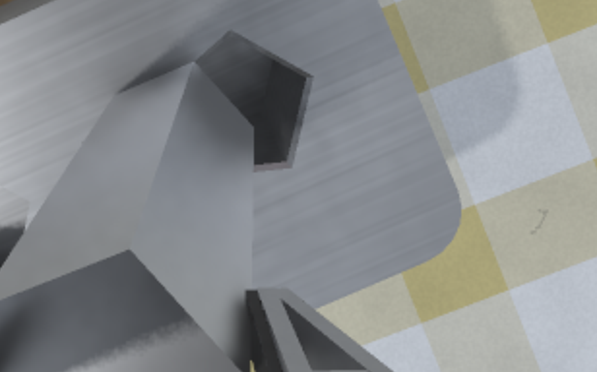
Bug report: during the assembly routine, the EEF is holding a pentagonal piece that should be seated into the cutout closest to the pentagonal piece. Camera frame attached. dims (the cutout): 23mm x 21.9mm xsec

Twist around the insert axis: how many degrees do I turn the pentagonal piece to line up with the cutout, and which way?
18°, counterclockwise
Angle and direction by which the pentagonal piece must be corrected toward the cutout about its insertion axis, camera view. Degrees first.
18° counterclockwise
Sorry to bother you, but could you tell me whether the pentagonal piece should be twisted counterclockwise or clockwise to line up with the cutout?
Counterclockwise
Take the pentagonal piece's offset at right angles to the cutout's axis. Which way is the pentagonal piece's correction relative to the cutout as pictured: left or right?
Right
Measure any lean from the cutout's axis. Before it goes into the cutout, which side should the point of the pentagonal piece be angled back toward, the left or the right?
It should be angled back toward the left.
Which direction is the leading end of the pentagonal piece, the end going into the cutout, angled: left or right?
right
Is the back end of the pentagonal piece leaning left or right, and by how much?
Left, 7°
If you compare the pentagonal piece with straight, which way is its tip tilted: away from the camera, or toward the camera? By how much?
Away from the camera, 3 degrees
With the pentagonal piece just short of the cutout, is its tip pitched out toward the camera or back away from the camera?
Back away from the camera
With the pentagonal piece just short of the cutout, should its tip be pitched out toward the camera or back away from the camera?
Out toward the camera
